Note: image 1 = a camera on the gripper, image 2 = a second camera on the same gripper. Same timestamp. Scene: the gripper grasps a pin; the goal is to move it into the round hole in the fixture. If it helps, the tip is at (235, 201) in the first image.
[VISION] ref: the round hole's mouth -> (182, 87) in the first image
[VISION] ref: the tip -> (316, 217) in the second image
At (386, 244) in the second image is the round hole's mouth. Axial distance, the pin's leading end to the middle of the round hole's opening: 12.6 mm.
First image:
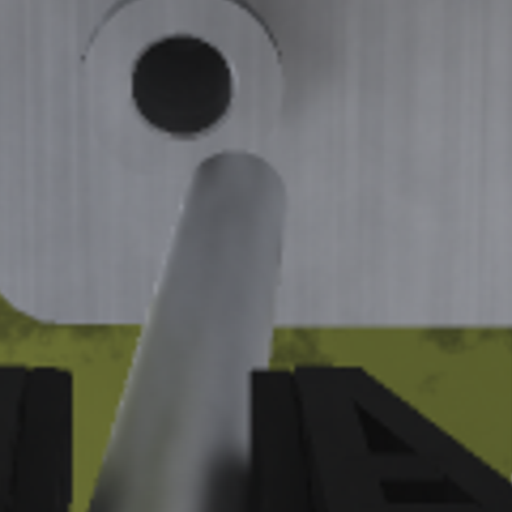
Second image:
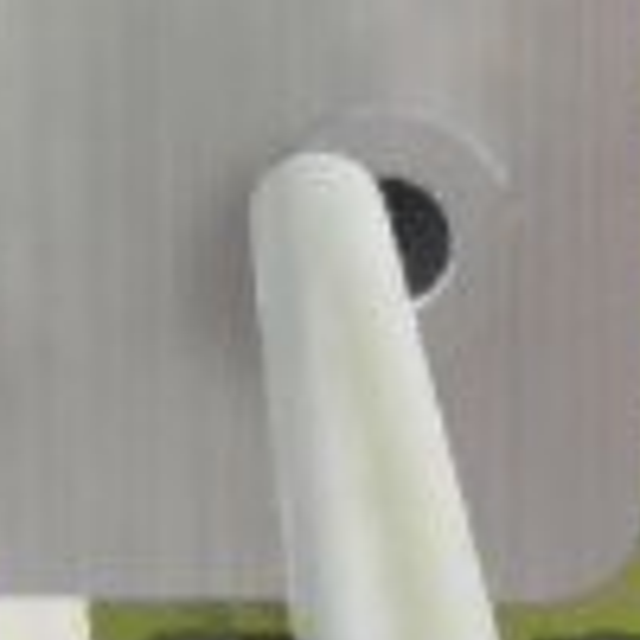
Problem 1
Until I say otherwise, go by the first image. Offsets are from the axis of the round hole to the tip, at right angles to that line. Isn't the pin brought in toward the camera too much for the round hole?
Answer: No
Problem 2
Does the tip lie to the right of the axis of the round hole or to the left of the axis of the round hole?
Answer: Right
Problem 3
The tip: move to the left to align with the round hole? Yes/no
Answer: Yes
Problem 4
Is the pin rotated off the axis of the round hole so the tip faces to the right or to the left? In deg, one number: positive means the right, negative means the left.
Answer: +5
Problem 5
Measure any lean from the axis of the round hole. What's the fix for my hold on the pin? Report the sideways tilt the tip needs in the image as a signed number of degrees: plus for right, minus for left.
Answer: -5°
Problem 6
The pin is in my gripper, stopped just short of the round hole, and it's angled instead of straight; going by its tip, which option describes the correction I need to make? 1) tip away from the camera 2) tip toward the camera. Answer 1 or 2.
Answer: 2
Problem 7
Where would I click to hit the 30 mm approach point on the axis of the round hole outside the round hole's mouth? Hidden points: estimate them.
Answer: (187, 217)
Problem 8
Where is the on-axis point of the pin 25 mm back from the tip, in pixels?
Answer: (212, 312)
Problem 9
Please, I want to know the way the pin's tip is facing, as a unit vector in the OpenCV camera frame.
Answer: [0.13, -0.09, 0.99]
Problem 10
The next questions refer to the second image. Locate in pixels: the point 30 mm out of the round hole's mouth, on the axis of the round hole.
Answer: (380, 404)
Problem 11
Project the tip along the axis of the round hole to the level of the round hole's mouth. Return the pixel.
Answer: (324, 164)
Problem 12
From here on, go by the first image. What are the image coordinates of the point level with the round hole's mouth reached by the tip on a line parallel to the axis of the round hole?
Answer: (229, 148)
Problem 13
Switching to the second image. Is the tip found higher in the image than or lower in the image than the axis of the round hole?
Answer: Higher
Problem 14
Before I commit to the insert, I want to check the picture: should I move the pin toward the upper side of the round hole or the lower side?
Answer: Move it toward the lower side in the picture.
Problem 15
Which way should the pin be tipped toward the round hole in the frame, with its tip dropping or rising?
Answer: dropping
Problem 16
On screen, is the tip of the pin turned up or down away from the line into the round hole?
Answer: up
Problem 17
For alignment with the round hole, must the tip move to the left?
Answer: No
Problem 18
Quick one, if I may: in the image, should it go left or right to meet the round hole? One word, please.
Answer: right
